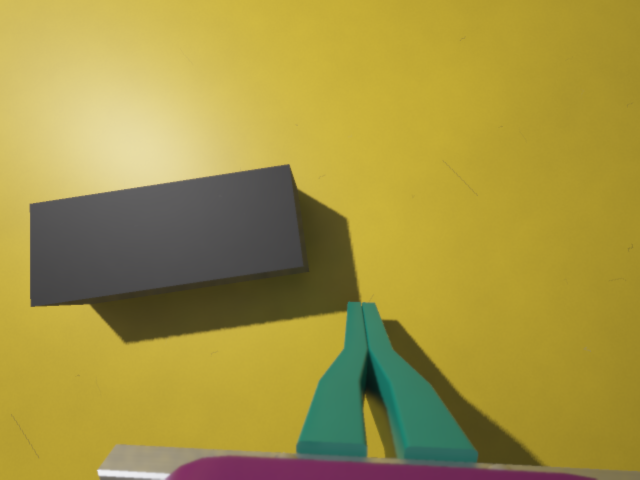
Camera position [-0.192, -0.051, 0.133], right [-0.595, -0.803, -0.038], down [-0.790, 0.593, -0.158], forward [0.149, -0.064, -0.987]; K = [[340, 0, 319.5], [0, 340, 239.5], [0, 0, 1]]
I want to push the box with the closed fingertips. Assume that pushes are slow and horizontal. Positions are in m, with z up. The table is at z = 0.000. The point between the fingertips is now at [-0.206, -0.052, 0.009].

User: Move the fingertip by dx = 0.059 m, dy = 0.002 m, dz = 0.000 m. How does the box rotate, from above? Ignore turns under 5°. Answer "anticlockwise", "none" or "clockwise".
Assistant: anticlockwise
